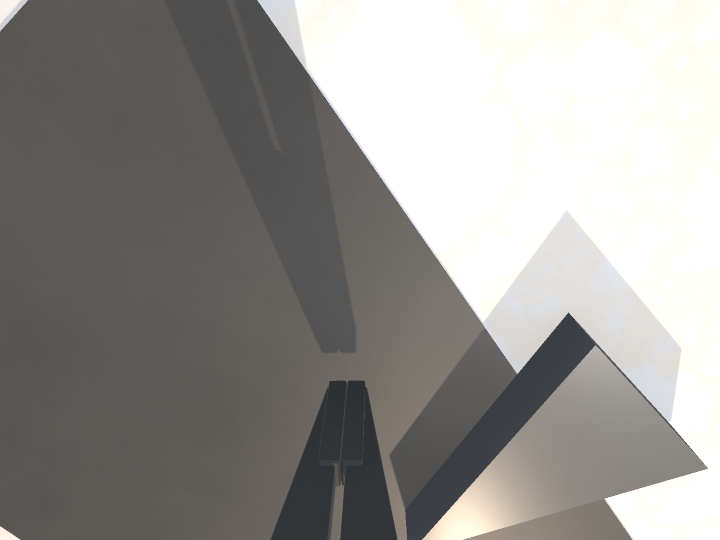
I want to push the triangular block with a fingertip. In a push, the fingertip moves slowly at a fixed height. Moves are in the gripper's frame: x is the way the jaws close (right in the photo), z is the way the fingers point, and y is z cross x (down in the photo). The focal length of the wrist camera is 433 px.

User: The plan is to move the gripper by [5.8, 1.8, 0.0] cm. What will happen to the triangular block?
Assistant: It slides along with almost no turn.

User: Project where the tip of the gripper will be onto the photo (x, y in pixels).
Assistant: [532, 434]
